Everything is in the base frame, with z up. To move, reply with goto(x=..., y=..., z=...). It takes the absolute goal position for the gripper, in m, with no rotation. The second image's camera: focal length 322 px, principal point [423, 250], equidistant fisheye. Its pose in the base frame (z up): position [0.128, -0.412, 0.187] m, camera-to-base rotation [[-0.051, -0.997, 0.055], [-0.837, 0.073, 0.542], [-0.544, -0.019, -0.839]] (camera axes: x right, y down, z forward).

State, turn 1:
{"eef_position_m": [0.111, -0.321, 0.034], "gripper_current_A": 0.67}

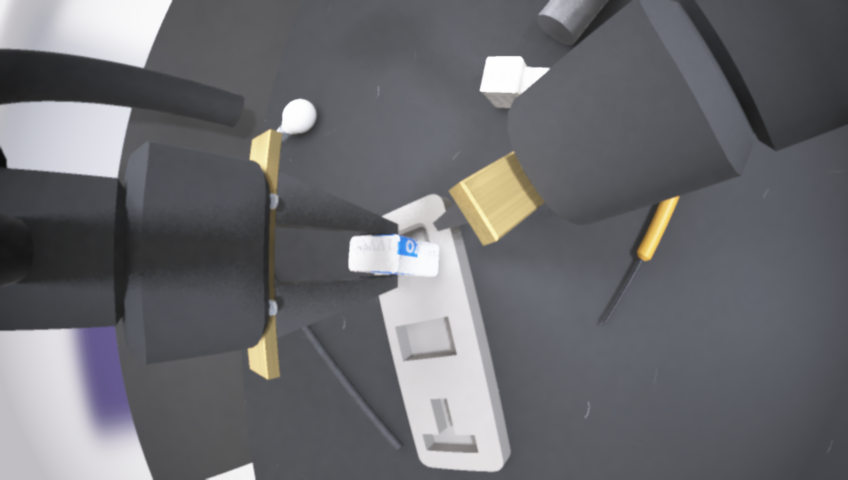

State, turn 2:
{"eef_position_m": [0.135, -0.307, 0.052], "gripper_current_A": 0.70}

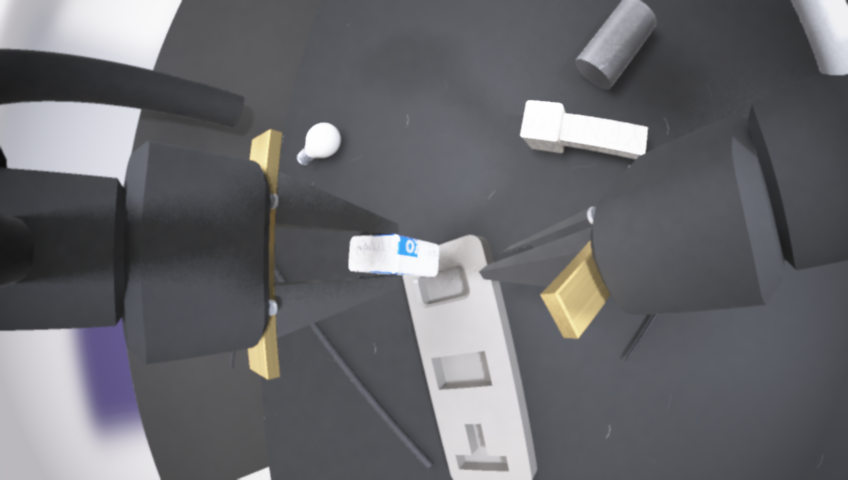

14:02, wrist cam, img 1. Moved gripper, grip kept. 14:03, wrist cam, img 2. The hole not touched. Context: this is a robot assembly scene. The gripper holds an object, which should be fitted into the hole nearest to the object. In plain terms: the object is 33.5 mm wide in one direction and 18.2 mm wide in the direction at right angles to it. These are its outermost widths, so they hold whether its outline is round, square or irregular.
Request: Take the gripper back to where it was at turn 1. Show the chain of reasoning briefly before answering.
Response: Now at [0.135, -0.307, 0.052]
Move by [-0.024, -0.014, -0.018]
x: 0.135 - 0.024 = 0.111
y: -0.307 - 0.014 = -0.321
z: 0.052 - 0.018 = 0.034
=> goto(x=0.111, y=-0.321, z=0.034)
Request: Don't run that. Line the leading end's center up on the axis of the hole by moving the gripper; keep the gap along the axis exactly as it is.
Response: goto(x=0.118, y=-0.312, z=0.052)
